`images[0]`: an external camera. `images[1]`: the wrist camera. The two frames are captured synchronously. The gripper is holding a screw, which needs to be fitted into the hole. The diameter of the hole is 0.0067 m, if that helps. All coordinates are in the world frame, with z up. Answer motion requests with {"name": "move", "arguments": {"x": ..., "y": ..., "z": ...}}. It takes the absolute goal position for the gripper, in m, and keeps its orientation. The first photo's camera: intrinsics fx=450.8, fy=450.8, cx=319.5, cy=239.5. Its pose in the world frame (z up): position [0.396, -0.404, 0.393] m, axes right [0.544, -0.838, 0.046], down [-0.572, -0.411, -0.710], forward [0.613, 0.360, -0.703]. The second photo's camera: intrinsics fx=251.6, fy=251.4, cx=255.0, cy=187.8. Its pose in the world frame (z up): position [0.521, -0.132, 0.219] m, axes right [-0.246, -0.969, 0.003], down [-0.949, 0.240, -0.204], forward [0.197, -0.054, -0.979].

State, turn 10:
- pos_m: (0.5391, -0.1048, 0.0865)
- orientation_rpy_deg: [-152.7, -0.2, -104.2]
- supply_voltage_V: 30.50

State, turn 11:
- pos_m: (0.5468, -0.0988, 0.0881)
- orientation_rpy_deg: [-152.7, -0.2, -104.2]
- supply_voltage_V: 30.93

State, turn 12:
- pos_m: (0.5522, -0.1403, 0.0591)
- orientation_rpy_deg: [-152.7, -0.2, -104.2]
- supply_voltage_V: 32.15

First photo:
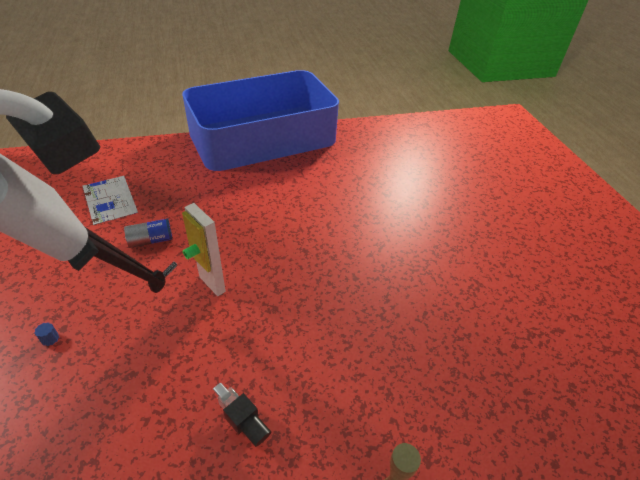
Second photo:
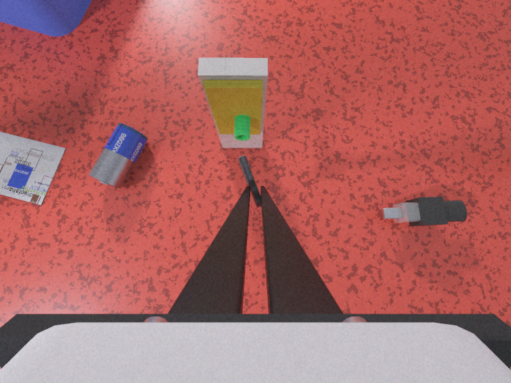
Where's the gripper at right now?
(0.5522, -0.1403, 0.0591)
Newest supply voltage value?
32.15 V
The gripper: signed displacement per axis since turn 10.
(0.0131, -0.0355, -0.0274)
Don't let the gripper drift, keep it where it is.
{"name": "move", "arguments": {"x": 0.5522, "y": -0.1403, "z": 0.0591}}
